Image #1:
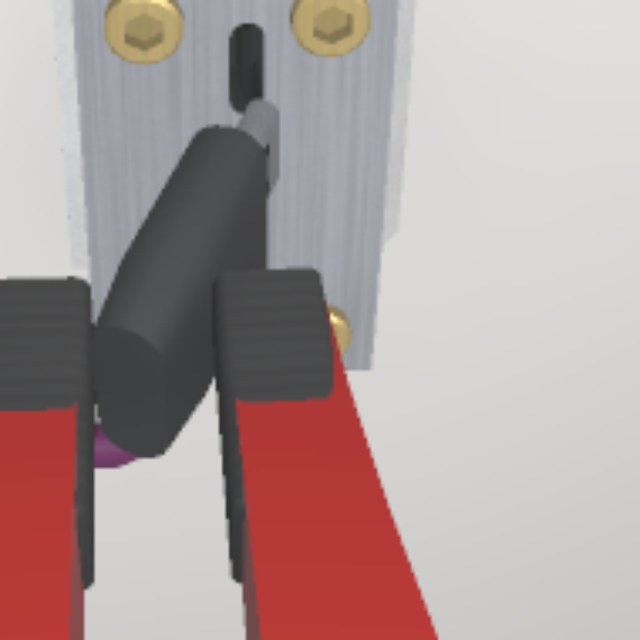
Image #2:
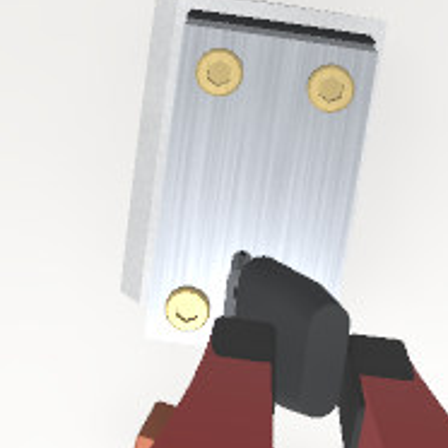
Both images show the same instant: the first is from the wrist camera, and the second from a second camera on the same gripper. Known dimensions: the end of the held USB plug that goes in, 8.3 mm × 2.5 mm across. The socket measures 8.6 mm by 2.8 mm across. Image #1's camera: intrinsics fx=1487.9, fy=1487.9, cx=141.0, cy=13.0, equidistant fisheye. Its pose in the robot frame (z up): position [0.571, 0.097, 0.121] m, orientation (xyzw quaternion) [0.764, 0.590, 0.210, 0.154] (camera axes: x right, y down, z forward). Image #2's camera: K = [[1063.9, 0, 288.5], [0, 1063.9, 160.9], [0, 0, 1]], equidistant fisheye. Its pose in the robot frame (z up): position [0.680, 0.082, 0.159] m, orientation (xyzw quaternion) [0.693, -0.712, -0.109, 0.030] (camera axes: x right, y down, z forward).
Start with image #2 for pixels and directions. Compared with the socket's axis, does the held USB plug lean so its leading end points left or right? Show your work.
Leading end at (232, 300)
20 mm back along its center line: (301, 346)
If it were straight, that would be at (225, 361)
The difference has a component of 73.6 px right
At about 9.03 px/mm, that's 73.6 / 9.03 = 8.2 mm
Its back end leans asin(8.2 / 20) = 24° that way, so its leading end points left
Final answer: left

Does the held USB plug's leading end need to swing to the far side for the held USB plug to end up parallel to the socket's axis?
no

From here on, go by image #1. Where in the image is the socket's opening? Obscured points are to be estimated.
(247, 69)

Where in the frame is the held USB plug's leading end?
(264, 140)

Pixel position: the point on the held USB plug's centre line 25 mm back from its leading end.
(135, 385)

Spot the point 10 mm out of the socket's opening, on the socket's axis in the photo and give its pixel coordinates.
(257, 140)

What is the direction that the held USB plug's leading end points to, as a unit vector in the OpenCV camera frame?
[0.38, -0.56, 0.73]

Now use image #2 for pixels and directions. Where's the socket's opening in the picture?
(239, 280)

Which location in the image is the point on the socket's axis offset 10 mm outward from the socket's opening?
(236, 305)

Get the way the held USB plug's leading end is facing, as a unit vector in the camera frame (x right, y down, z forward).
[-0.43, -0.14, 0.89]

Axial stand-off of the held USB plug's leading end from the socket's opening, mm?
9.4 mm

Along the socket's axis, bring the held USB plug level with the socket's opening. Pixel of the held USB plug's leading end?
(235, 276)

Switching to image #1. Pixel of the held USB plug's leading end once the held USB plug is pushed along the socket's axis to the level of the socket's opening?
(254, 74)

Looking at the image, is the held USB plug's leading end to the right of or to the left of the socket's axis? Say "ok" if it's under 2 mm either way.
ok
